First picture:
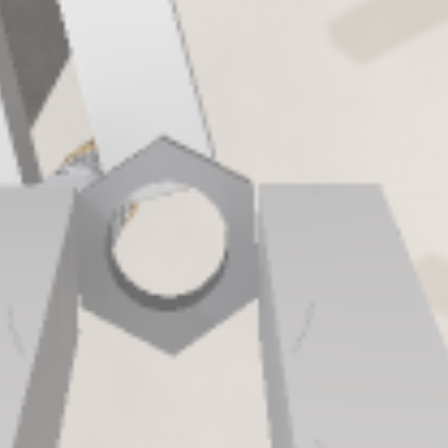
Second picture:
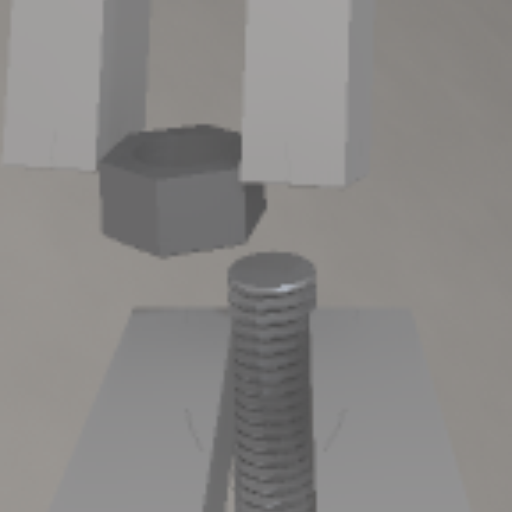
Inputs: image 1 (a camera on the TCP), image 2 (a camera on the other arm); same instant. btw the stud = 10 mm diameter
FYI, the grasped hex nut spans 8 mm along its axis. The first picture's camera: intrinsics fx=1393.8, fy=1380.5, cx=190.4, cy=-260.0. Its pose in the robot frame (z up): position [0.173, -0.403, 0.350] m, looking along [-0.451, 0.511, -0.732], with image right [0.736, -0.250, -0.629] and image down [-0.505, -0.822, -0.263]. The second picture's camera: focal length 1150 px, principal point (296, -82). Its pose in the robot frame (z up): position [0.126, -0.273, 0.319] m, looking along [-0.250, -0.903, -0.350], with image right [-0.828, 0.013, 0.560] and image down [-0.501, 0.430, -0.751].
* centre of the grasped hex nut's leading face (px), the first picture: (169, 234)
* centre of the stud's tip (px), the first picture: (69, 223)
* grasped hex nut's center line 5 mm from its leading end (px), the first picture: (167, 241)
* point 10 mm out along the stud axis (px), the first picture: (59, 235)
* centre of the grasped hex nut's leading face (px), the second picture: (186, 224)
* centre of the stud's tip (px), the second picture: (271, 269)
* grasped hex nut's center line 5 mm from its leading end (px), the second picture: (184, 180)
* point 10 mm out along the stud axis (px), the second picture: (268, 180)
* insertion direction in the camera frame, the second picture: [0.03, 0.99, 0.13]
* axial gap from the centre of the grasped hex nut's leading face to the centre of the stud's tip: 4.1 mm
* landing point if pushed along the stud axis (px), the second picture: (187, 259)
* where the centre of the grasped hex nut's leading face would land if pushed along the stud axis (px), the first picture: (169, 230)
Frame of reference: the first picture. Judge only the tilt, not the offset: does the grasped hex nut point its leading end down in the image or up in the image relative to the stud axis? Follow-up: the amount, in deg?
0°
